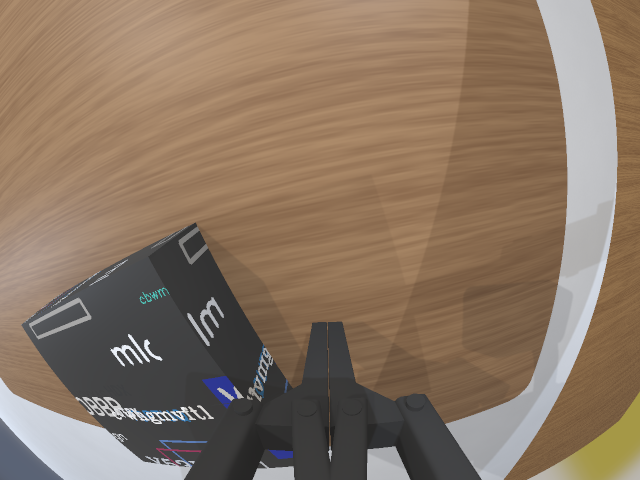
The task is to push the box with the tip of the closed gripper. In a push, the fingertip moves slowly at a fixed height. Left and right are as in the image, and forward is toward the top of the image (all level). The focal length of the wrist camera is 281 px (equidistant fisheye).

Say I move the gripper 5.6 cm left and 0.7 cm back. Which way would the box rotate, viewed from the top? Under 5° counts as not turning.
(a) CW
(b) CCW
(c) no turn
b

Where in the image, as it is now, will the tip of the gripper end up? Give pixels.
(186, 342)

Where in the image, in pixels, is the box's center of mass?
(153, 382)

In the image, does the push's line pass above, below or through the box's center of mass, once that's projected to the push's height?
Above it
